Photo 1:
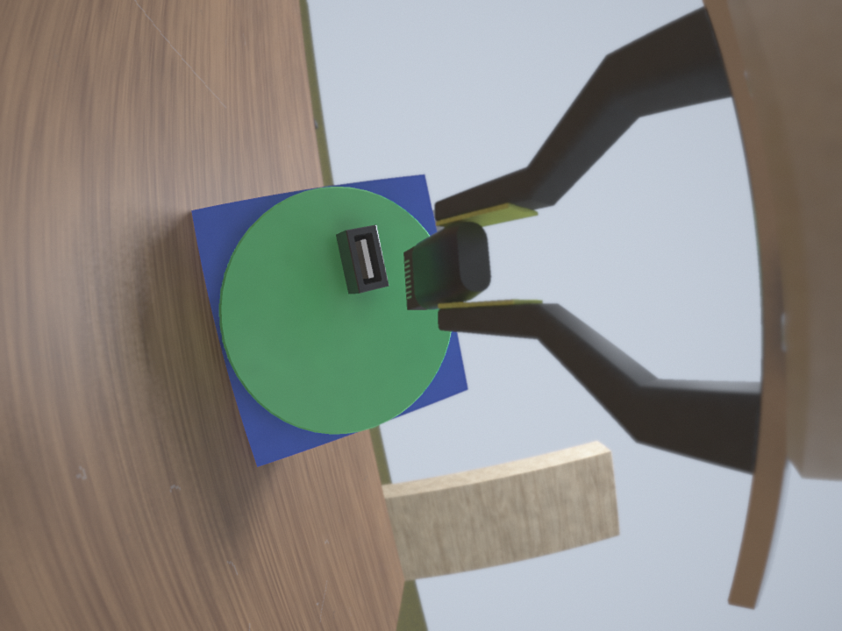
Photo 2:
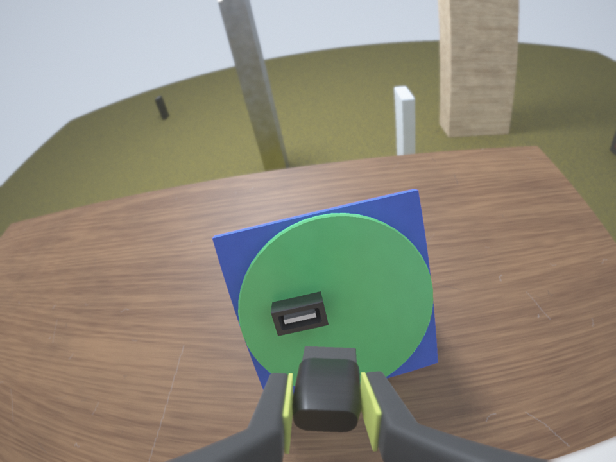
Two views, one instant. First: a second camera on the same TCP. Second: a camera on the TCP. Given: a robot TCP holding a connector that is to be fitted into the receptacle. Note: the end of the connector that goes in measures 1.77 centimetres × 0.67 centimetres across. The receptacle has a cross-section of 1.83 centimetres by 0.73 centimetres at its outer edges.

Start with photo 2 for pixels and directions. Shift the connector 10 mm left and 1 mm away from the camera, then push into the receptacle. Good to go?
No. Tilt the connector's tail end 8° right, pivoting on its tip. Roll it 13° counterclockwise, as seen from its tail end. Then make that move, and guide it straight in.
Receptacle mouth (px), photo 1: (368, 258)
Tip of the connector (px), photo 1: (414, 281)
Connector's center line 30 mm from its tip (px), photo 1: (468, 258)
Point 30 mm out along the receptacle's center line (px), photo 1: (405, 249)
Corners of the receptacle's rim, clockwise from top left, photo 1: (353, 235), (371, 232), (382, 280), (364, 285)
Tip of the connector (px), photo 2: (330, 354)
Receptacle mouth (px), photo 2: (300, 319)
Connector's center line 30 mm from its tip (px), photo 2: (325, 414)
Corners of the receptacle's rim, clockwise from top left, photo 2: (277, 316), (318, 307), (322, 321), (281, 330)
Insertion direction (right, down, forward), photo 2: [-0.05, -0.20, 0.98]
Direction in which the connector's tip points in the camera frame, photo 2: [0.09, -0.23, 0.97]
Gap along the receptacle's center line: 32 mm
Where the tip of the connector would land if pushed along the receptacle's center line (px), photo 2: (322, 315)
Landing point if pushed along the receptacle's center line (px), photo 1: (373, 285)
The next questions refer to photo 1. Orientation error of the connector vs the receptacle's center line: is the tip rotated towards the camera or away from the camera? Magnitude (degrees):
Away, 1°
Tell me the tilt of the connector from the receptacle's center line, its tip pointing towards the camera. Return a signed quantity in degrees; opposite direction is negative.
-1
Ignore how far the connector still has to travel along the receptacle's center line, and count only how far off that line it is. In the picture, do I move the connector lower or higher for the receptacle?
Move it higher in the picture.
